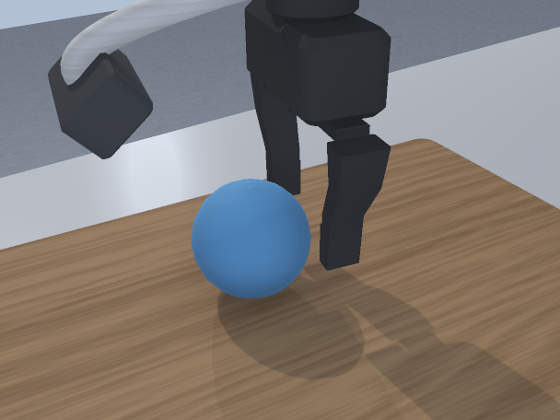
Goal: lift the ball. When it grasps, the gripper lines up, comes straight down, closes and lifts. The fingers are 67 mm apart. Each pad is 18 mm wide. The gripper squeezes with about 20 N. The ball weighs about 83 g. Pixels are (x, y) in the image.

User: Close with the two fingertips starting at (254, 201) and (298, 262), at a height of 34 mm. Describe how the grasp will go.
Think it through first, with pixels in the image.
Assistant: Way in: clear.
The fingers overlap it by 30 mm from their tips.
Width at the pads: 62 mm
Once gripped, the pads press on it about 15° from head-on.
Weight: about 83 g
Center of mass: (251, 238), 14 mm horizontally from the middle of where it's gripped
The pads can hold that.
Answer: It's held firmly, and lifts cleanly.
